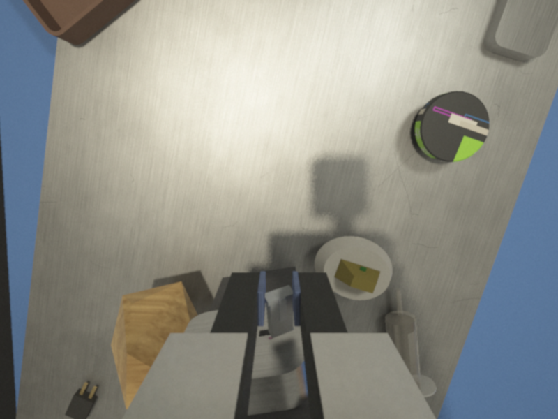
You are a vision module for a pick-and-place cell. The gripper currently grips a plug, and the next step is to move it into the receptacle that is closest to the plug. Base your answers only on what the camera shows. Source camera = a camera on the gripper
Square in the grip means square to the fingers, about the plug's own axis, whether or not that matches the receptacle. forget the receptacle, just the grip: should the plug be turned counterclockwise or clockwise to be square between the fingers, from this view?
clockwise

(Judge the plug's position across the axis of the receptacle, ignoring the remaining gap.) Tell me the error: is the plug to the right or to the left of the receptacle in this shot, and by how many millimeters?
To the right, 4.6 millimeters

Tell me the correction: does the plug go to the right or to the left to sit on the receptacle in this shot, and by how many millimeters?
To the left, 4.6 millimeters

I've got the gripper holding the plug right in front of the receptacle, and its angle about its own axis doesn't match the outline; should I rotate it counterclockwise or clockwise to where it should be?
Rotate it 22° clockwise.

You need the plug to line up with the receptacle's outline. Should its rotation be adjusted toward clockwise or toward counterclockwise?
It should be adjusted toward clockwise.

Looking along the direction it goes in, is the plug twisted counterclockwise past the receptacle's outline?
Yes.

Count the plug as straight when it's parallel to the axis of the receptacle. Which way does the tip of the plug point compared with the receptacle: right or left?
Left

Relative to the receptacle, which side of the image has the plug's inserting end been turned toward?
Left

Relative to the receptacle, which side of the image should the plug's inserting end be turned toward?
Right

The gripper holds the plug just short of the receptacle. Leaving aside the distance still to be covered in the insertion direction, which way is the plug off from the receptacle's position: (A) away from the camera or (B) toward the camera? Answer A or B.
B

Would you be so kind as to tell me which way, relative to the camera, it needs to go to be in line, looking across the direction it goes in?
Away from the camera

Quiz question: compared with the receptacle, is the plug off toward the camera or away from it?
Toward it

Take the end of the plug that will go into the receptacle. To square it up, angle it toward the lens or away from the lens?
Toward the lens

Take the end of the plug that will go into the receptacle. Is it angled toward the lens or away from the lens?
Away from the lens
